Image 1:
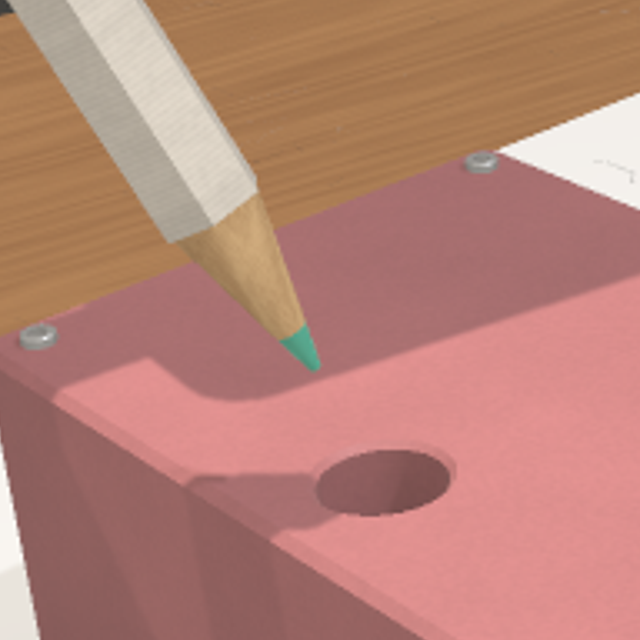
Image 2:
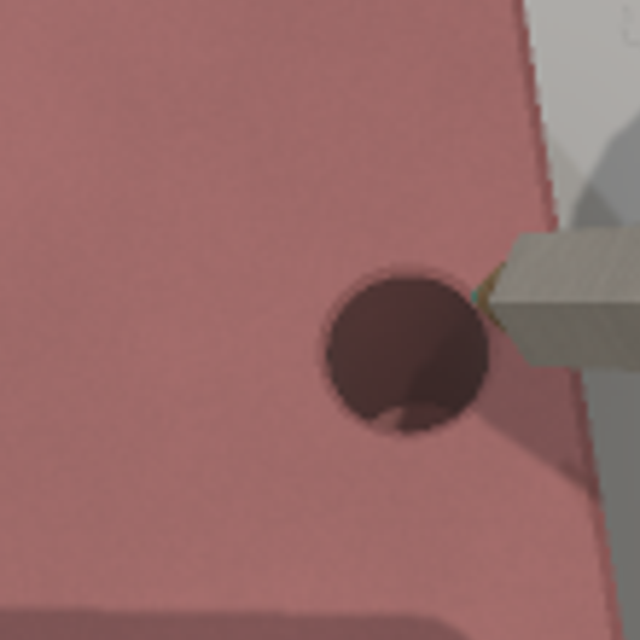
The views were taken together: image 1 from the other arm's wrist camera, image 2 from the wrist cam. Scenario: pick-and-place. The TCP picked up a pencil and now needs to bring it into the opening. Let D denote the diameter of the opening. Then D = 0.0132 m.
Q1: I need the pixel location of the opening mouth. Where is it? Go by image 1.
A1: [382, 476]

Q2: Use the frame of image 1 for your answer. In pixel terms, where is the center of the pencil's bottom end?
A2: [316, 368]

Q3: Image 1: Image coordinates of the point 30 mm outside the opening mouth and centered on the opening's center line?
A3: [350, 194]

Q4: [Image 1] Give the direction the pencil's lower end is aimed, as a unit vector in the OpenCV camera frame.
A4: [0.48, 0.79, 0.39]

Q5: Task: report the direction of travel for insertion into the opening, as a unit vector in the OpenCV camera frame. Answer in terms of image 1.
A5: [0.06, 0.86, 0.50]

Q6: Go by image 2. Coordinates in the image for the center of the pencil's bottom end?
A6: [476, 297]

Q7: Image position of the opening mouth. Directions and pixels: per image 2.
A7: [407, 350]

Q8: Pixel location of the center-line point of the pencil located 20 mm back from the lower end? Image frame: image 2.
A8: [568, 296]

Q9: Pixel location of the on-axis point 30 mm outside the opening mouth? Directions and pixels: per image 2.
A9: [397, 231]

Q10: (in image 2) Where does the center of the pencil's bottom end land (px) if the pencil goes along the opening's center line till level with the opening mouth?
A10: [477, 348]

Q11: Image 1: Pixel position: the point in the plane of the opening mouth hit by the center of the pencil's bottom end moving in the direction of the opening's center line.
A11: [332, 495]

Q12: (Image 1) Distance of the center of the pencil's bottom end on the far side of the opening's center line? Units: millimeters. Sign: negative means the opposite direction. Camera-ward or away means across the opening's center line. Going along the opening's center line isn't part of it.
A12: -3

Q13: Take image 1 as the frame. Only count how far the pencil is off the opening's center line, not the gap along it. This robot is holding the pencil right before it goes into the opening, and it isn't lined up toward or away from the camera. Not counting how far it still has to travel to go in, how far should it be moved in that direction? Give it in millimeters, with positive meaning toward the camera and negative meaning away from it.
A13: -3 mm

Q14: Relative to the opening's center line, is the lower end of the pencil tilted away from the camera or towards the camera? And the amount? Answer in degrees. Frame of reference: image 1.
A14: 7° towards

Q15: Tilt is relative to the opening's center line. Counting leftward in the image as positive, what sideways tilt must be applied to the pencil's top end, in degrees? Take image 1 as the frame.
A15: -25°

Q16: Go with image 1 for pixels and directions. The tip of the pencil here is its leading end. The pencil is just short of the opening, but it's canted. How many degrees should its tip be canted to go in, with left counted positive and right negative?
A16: +25°

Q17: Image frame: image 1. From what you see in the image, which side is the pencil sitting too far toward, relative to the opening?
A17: The left

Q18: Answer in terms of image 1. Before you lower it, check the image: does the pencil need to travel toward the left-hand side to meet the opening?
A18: No

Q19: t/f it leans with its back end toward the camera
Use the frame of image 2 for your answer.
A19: true

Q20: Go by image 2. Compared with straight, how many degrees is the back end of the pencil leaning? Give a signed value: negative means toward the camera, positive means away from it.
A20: -18°
